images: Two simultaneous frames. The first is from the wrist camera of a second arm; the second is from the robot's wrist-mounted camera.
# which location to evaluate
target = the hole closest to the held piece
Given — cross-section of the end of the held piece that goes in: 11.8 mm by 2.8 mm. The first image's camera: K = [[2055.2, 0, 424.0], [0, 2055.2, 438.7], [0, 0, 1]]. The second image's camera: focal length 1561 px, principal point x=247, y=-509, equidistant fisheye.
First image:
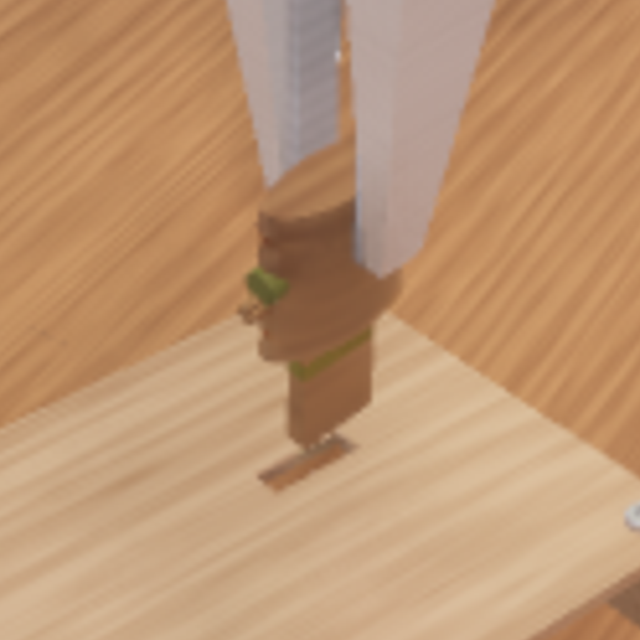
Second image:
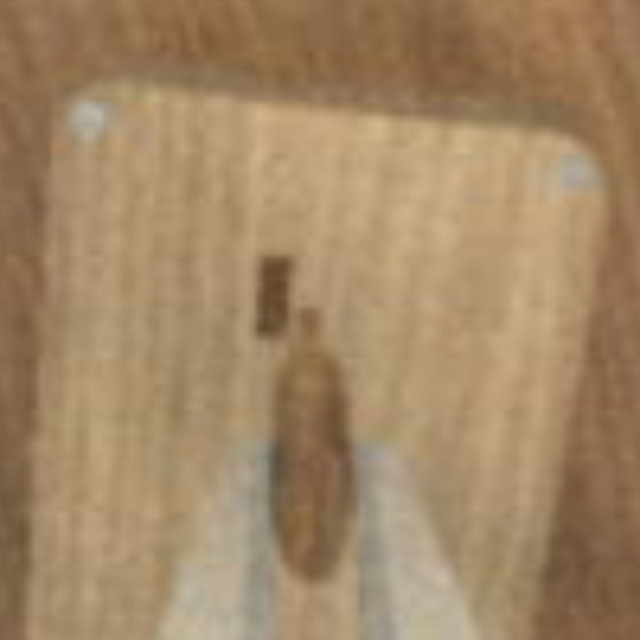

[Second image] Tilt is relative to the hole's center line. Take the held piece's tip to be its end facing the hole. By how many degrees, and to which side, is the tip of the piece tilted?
9° to the left
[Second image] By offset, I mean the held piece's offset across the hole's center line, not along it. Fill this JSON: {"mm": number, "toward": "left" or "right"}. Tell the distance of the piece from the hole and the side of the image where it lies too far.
{"mm": 6.3, "toward": "right"}
